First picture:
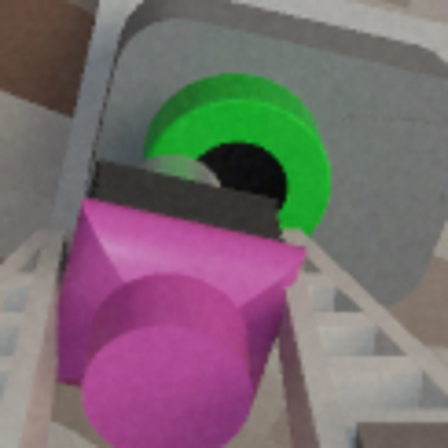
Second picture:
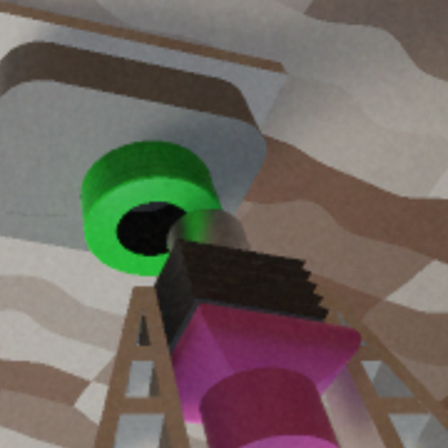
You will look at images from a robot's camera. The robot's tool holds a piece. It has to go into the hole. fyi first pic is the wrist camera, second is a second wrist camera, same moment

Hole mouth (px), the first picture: (236, 188)
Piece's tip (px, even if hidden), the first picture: (171, 198)
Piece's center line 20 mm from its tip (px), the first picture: (169, 270)
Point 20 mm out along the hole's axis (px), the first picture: (245, 257)
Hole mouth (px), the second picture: (154, 229)
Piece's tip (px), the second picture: (204, 235)
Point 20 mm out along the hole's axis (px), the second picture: (172, 312)
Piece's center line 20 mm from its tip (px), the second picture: (231, 319)
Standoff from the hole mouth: 2.0 mm
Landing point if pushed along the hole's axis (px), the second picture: (202, 227)
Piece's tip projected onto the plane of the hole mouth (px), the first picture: (171, 192)
